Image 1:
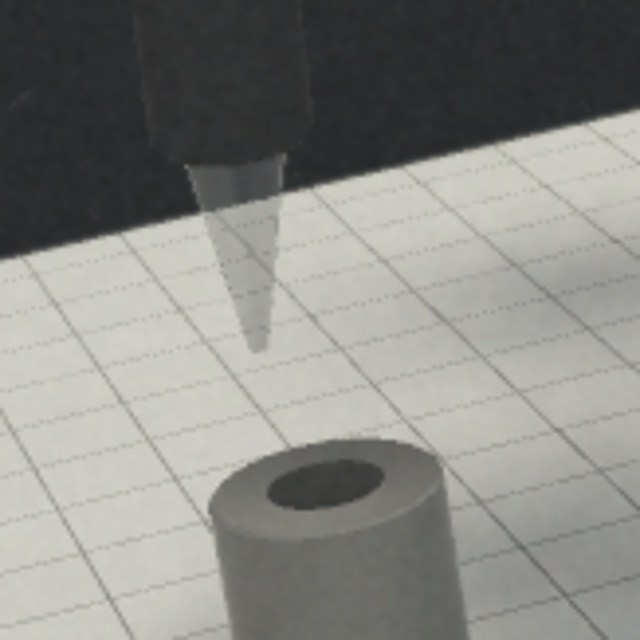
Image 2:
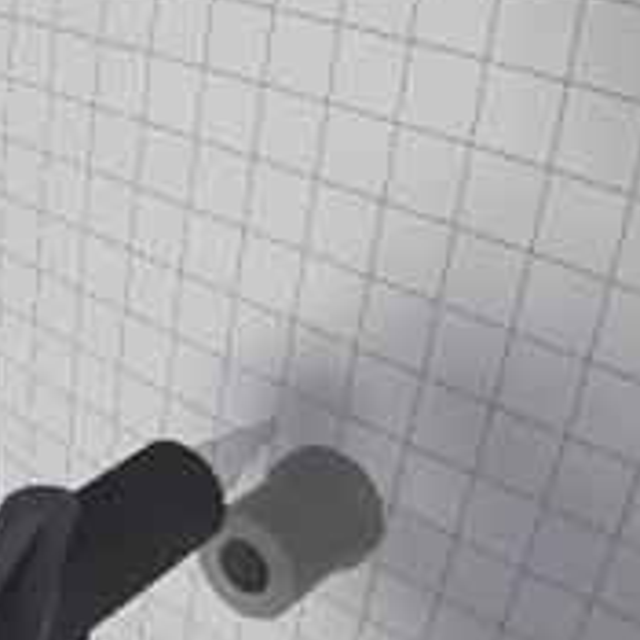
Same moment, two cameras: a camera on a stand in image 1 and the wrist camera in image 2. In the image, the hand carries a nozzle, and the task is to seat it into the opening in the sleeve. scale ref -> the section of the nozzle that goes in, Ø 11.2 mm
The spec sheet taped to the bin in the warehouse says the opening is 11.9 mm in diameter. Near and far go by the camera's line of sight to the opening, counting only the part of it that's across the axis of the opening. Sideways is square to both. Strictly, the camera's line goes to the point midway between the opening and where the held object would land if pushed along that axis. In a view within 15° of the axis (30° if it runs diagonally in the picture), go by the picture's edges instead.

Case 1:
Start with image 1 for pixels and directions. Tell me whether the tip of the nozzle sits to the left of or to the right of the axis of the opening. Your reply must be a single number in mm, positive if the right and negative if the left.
-4
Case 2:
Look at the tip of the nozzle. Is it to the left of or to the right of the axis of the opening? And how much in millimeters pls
left, 4 mm
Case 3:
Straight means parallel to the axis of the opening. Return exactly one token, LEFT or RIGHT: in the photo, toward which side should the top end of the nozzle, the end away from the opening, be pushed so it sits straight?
LEFT
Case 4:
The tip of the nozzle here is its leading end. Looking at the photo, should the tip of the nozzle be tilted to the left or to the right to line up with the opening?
To the right.
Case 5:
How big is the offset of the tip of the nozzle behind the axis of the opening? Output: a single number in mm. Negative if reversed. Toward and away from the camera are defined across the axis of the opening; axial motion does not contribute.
34
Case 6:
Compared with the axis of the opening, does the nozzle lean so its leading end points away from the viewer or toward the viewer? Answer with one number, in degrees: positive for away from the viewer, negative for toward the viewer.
3
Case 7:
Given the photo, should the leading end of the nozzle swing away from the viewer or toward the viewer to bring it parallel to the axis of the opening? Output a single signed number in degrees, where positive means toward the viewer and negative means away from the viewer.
3
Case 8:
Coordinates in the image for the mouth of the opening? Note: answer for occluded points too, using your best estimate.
[325, 484]
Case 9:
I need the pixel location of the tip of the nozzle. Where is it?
[258, 348]
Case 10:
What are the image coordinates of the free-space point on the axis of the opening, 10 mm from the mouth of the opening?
[309, 391]
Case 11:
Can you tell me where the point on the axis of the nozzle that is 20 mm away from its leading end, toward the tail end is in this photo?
[237, 176]
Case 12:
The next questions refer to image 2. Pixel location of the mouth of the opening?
[243, 567]
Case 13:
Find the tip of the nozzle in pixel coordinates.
[272, 424]
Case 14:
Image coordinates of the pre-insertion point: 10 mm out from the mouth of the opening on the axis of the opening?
[211, 590]
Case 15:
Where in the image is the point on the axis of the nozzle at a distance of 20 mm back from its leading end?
[200, 476]
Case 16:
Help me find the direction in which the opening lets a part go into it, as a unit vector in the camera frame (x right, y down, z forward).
[0.62, -0.21, 0.75]
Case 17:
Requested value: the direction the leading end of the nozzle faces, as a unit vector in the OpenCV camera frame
[0.60, -0.28, 0.75]
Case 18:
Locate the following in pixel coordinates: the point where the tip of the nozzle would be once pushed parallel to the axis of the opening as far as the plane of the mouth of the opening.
[282, 418]
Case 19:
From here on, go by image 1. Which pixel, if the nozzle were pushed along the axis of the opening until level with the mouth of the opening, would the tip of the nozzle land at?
[262, 371]
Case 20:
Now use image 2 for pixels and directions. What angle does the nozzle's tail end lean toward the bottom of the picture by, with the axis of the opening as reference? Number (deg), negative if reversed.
4
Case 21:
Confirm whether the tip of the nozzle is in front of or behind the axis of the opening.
in front
